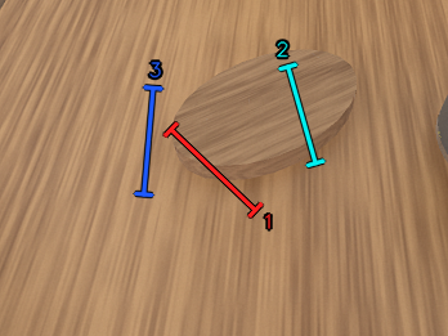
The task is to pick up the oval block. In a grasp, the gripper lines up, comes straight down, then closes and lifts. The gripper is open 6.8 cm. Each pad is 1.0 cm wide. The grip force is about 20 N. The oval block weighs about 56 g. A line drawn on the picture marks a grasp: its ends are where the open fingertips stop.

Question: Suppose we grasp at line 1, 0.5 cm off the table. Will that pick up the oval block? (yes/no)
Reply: no
